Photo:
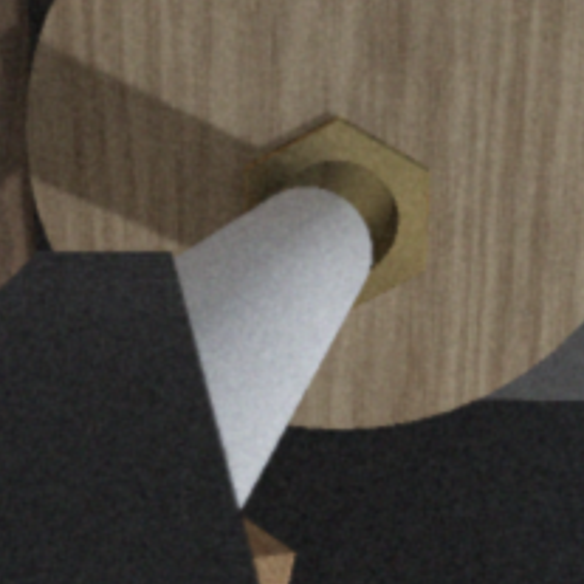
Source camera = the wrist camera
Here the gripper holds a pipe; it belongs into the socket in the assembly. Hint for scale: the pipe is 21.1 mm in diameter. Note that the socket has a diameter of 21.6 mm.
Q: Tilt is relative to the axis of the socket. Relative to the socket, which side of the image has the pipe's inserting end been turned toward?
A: Right

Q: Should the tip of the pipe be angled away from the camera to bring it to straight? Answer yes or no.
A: no

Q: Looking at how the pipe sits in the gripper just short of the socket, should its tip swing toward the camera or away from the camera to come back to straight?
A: Its tip should swing 14° toward the camera.

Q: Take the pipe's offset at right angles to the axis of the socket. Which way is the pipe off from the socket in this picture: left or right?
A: left

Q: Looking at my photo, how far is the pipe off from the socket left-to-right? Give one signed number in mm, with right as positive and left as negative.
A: -5.3 mm

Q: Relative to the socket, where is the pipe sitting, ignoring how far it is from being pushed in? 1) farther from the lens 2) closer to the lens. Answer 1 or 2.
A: 1

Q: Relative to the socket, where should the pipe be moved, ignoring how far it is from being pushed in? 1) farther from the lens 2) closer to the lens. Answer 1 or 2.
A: 2
